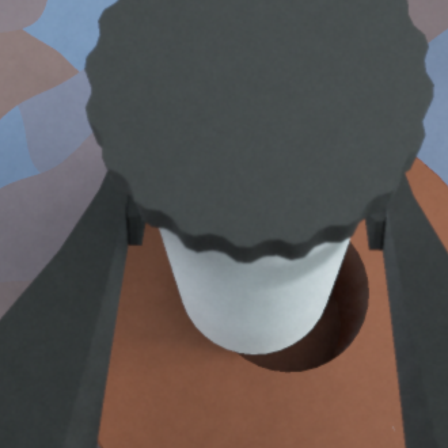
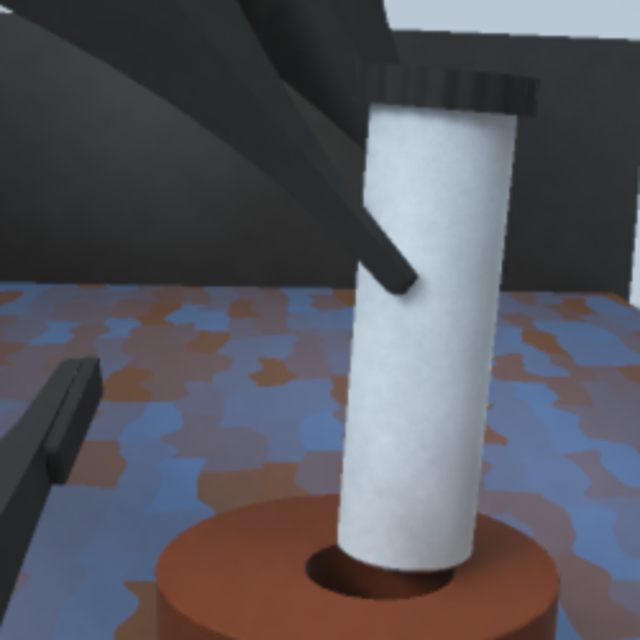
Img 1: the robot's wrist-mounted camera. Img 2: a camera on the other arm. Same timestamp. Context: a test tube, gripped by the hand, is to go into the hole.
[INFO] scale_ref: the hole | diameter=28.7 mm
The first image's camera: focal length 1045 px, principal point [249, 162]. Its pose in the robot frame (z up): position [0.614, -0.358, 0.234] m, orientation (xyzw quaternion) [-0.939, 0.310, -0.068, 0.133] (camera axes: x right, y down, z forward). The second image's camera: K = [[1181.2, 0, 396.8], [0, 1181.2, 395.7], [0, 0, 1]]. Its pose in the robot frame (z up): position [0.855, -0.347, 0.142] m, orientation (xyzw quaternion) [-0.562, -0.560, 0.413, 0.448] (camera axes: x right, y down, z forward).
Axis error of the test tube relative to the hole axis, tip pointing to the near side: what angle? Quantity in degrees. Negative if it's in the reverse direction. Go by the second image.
1

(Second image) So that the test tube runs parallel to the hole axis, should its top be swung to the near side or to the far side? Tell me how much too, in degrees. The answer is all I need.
near side, 1°

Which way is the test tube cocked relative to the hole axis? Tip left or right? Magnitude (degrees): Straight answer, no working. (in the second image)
left, 3°

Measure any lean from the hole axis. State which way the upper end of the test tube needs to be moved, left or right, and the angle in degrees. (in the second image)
Left, 3 degrees

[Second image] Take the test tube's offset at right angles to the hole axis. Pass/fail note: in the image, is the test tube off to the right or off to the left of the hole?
Off to the right

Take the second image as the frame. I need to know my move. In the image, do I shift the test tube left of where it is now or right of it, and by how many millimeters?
Left of it, 4.5 mm

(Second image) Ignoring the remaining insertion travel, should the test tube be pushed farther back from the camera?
No.

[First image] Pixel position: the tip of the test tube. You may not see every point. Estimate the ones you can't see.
[254, 279]

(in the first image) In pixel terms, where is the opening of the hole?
[288, 290]

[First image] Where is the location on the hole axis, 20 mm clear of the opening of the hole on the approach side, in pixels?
[298, 267]

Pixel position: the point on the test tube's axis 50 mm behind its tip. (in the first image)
[256, 197]

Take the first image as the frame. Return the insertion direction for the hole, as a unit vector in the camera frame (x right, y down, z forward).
[-0.04, 0.29, 0.96]

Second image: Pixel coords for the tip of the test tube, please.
[404, 548]

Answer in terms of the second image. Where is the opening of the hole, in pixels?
[379, 568]

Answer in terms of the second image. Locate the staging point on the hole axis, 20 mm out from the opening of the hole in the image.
[383, 468]

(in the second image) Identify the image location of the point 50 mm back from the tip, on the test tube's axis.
[427, 293]

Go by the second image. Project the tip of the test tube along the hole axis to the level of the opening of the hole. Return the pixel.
[403, 560]

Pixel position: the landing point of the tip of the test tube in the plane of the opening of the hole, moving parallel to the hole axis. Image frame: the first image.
[254, 282]

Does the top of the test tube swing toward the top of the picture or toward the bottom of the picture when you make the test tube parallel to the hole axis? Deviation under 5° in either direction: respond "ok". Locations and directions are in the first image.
ok
